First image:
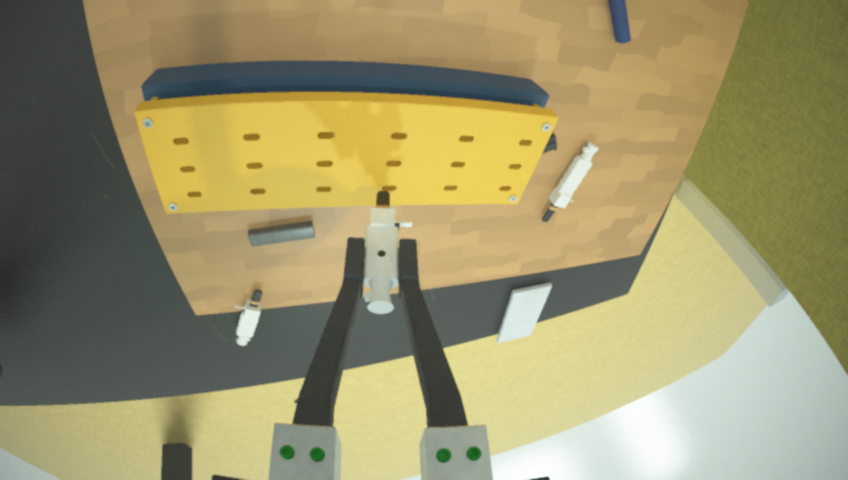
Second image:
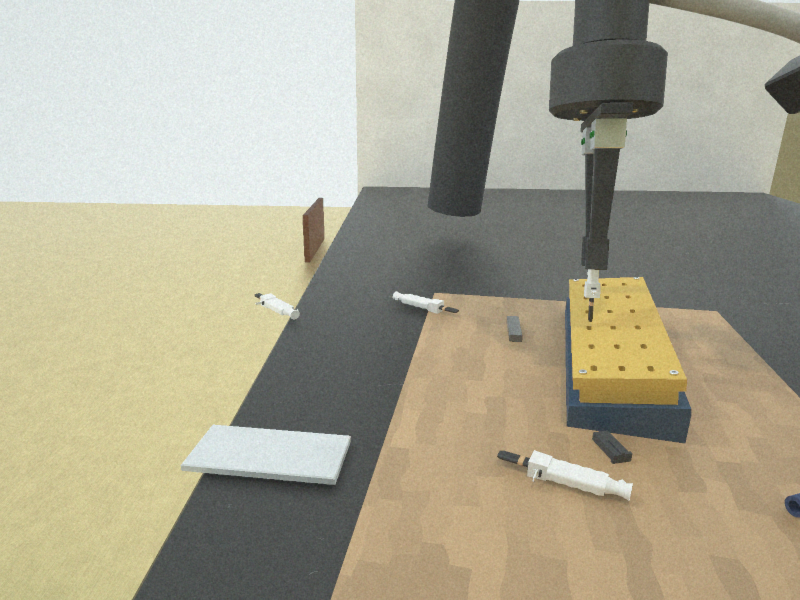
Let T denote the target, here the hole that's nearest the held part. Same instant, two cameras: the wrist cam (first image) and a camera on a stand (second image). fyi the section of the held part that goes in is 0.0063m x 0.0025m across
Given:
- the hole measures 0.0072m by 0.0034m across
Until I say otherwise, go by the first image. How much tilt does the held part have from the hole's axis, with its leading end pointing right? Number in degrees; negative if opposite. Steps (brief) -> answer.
Leading end at (383, 192)
50 mm back along its center line: (381, 276)
If it were straight, that would be at (403, 282)
The difference has a component of 19.4 px left
At about 2.66 px/mm, that's 19.4 / 2.66 = 7.3 mm
Its tail end leans asin(7.3 / 50) = 8° that way, so its leading end points right
=> 8

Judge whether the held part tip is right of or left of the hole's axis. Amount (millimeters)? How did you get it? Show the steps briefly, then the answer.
Leading end at (383, 192), hole at (389, 188)
Gap along the axis ≈ 3.4 mm
Pushed straight in, it lands at (382, 187)
Its miss has a component of 6.6 px left
Scale that way ≈ 2.14 px/mm
Offset = 6.6 / 2.14 = 3.1 mm
=> Left, 3.1 mm

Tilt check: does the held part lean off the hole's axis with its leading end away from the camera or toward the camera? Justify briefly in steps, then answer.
Leading end at (383, 192)
50 mm back along its center line: (381, 276)
If it were straight, that would be at (403, 282)
The difference has a component of 9.3 px toward the camera
At about 1.45 px/mm, that's 9.3 / 1.45 = 6.4 mm
Its tail end leans asin(6.4 / 50) = 7° that way, so its leading end points away from the camera
=> Away

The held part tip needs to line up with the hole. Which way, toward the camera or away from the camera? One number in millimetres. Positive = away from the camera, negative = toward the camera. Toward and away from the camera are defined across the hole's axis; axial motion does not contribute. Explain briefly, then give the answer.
The first image: leading end at (383, 192), hole at (389, 188)
The second image: leading end at (590, 321), hole at (589, 327)
Let g be the gap along the axis, d the offset away from the first image's camera, and s the offset to the right in the first image
s ≈ -3.1 mm
In the first image it looks 1.2 mm out along the axis: 0.7 g + 0.72 d + 0.01 s = 1.2
In the second image it looks 4.4 mm out along the axis: 0.93 g - 0.12 d - 0.36 s = 4.4
Solving: g = 3.3 mm, d = -1.5 mm
=> 1.5

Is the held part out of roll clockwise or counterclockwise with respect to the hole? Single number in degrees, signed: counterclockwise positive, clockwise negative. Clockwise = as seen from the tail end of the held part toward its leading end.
5
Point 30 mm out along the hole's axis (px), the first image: (400, 237)
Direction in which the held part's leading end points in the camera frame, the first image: [-0.06, -0.70, 0.71]
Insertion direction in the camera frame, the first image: [-0.21, -0.76, 0.61]
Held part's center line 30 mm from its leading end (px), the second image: (593, 276)
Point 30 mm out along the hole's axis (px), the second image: (588, 284)
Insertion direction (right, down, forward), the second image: [0.12, 0.94, 0.31]
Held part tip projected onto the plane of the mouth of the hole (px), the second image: (590, 325)

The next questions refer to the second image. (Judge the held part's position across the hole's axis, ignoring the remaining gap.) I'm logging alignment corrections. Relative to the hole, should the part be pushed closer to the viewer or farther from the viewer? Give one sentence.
It should be pushed closer to the viewer.

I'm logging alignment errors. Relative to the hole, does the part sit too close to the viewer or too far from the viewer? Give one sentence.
It sits too far from the viewer.
